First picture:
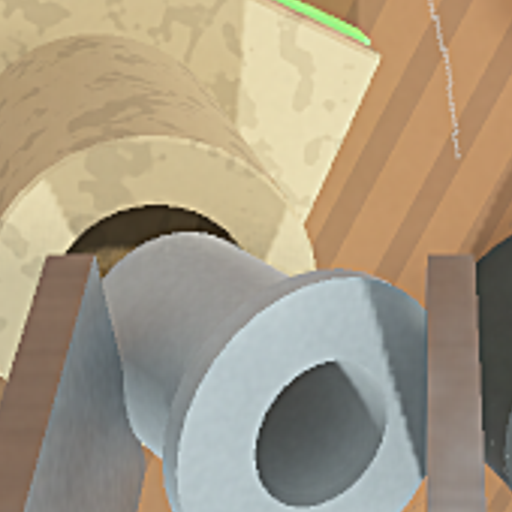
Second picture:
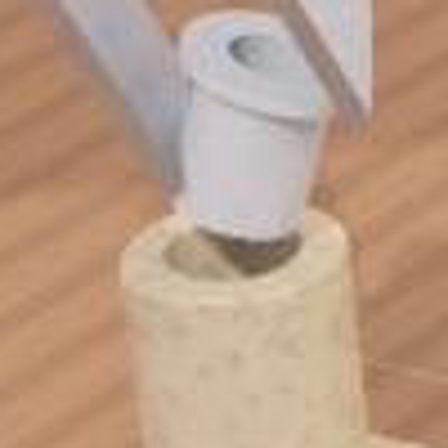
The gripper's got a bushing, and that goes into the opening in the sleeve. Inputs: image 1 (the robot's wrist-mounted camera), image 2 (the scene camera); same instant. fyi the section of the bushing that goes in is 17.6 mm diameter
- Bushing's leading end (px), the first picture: [177, 334]
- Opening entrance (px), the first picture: [155, 302]
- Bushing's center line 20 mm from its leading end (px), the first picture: [312, 427]
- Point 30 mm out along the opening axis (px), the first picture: [221, 475]
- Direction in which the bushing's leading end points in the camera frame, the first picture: [-0.62, -0.40, 0.67]
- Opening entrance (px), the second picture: [233, 249]
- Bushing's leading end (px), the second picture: [233, 203]
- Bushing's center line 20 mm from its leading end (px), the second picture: [270, 67]
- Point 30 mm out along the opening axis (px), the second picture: [207, 36]
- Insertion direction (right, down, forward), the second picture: [0.12, 0.91, 0.39]
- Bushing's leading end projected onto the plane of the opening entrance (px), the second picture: [239, 249]
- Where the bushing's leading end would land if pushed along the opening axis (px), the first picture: [165, 302]

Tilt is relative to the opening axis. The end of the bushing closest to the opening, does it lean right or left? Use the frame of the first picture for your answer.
It leans left.

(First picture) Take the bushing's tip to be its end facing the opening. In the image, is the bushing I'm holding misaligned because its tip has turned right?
No

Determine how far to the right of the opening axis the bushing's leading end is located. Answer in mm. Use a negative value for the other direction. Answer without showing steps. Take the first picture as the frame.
0.8

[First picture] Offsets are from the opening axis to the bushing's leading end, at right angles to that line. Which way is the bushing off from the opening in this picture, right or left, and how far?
Right, 0.8 mm

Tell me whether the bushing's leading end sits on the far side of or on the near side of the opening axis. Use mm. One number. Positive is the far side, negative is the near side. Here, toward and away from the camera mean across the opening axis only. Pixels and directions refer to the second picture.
-0.3

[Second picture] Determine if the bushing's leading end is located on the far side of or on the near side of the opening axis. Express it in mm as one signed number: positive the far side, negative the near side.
-0.3
